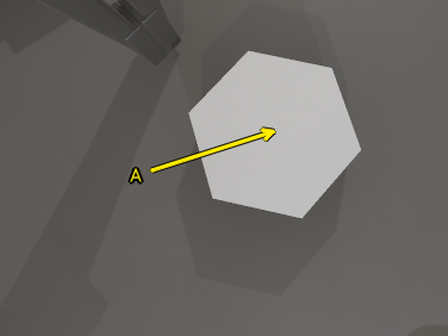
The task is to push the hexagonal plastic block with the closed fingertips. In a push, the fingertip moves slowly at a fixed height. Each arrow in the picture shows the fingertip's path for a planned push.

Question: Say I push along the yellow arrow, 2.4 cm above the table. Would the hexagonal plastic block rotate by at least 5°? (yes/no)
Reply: no
